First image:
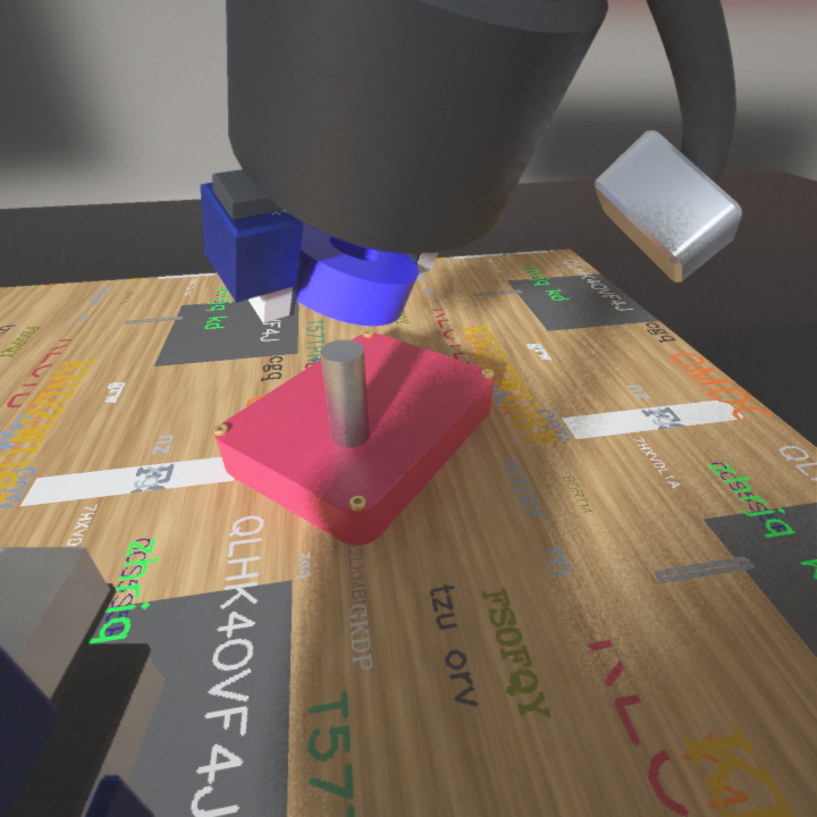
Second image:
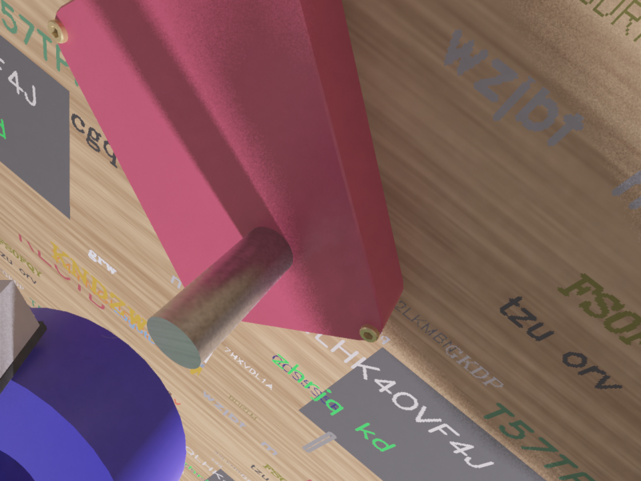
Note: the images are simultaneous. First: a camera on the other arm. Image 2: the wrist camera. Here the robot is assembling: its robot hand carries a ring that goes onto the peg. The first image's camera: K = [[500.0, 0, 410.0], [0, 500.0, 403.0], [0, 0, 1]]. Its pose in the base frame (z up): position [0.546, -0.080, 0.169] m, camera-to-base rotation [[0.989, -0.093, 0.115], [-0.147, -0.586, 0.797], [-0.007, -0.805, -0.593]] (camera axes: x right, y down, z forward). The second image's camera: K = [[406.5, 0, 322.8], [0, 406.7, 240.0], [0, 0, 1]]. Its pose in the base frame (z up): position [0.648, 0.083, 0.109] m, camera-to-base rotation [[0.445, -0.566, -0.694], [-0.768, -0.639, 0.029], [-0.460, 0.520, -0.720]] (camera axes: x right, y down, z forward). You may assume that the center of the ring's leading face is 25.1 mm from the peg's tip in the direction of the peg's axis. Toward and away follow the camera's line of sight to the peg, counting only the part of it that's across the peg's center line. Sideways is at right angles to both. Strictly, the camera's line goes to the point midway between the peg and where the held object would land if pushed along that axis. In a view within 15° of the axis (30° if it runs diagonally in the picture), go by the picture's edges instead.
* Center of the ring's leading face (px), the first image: [340, 288]
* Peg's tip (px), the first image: [342, 350]
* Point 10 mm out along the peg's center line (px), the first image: [339, 328]
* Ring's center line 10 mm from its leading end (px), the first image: [348, 265]
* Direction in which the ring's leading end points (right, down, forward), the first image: [-0.37, 0.75, 0.55]
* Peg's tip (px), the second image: [173, 343]
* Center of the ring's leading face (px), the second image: [76, 416]
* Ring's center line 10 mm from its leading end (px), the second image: [34, 454]
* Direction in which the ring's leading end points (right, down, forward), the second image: [0.22, -0.31, 0.93]
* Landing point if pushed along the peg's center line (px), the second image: [166, 333]
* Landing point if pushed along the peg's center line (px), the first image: [346, 346]
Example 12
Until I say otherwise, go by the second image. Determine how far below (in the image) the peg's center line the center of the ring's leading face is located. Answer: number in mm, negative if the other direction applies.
-3.1
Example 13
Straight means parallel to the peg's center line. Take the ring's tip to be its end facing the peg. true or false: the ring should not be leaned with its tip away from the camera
true
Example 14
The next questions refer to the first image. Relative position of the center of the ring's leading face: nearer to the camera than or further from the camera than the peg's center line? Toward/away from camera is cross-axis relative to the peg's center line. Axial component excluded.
Further
